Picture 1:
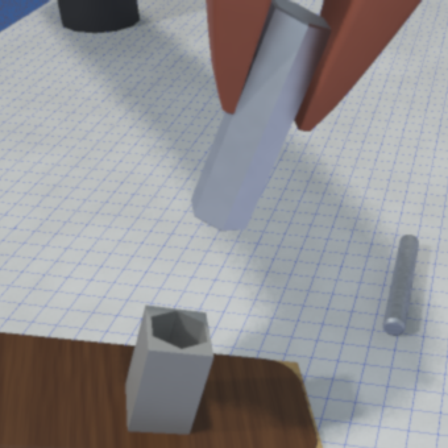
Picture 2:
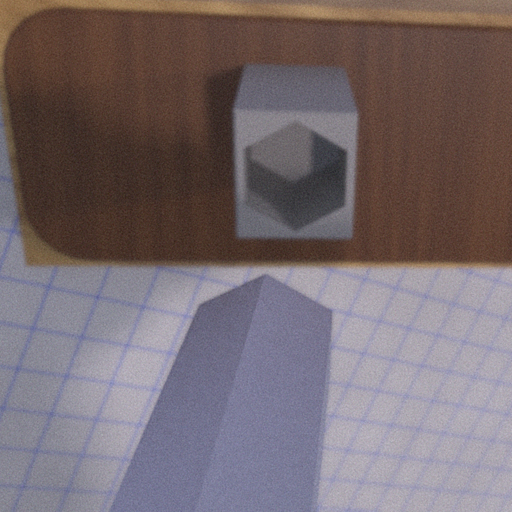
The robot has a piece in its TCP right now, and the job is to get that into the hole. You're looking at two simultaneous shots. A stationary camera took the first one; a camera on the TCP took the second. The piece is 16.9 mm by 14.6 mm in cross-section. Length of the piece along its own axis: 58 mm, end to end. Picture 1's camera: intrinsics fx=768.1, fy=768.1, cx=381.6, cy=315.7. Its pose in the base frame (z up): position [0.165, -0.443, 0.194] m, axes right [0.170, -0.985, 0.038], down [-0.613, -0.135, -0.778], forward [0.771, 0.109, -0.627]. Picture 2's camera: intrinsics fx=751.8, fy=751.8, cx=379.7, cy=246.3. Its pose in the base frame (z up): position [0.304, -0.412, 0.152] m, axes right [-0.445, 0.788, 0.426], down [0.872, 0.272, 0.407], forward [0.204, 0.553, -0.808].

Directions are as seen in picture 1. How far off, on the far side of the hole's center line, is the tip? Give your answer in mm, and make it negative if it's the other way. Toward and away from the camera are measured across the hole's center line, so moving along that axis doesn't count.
7
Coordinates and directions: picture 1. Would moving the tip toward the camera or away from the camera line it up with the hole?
toward
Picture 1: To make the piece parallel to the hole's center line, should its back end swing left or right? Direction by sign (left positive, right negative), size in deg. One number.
6
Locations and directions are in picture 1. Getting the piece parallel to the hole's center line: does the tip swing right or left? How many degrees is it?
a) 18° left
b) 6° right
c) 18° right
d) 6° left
b
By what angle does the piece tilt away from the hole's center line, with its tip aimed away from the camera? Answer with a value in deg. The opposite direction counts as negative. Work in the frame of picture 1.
-1
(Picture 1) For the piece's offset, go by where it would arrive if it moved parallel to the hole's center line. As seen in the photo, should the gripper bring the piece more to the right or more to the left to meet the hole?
It should bring it more to the left.
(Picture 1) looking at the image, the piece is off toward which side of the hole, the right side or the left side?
the right side
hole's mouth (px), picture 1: [179, 329]
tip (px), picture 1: [217, 216]
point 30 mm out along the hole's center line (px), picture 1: [203, 242]
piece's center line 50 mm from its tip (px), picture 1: [288, 45]
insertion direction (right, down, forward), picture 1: [-0.35, 0.78, 0.51]
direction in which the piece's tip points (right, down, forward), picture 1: [-0.44, 0.77, 0.47]
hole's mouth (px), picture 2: [295, 178]
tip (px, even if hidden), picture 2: [266, 337]
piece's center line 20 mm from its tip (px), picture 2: [236, 458]
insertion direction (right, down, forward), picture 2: [-0.10, -0.43, 0.90]
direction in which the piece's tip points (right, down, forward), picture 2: [0.00, -0.43, 0.90]
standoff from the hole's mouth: 35 mm
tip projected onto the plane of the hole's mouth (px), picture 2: [273, 214]
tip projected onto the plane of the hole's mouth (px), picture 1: [188, 317]
